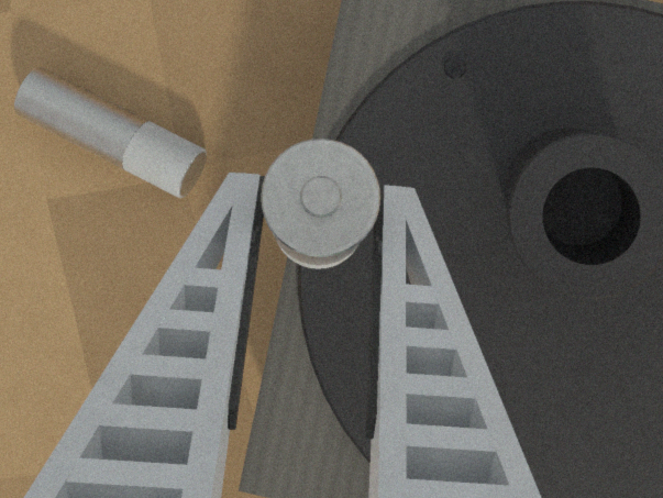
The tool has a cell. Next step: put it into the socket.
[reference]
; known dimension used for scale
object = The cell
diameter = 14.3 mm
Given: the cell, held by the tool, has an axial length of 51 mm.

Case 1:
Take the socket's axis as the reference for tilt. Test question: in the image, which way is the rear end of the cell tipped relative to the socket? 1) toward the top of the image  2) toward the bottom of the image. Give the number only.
1
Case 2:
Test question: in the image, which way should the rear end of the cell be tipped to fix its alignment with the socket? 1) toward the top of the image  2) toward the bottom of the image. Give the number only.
2
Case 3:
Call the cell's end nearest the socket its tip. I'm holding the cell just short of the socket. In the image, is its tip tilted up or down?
Down
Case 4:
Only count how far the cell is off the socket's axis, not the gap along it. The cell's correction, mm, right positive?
44 mm
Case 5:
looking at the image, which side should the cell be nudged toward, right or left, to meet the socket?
right
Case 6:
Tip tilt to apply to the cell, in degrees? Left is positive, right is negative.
-8.1°
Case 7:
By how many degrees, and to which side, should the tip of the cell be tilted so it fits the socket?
8.1° to the right
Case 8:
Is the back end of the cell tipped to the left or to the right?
right
